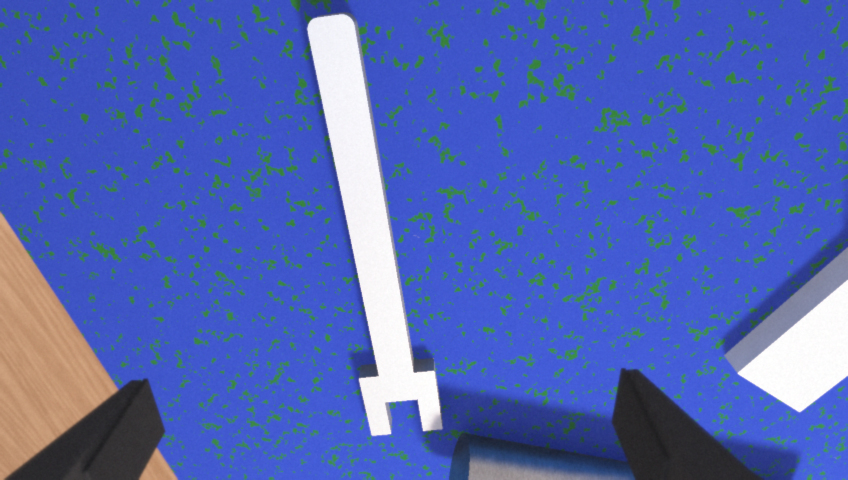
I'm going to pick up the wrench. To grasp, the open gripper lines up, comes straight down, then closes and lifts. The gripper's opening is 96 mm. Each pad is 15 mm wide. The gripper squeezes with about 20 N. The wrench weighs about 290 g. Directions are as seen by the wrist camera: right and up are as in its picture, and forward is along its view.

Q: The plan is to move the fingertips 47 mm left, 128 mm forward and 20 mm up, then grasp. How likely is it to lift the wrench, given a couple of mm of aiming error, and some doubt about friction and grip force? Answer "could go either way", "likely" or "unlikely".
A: likely
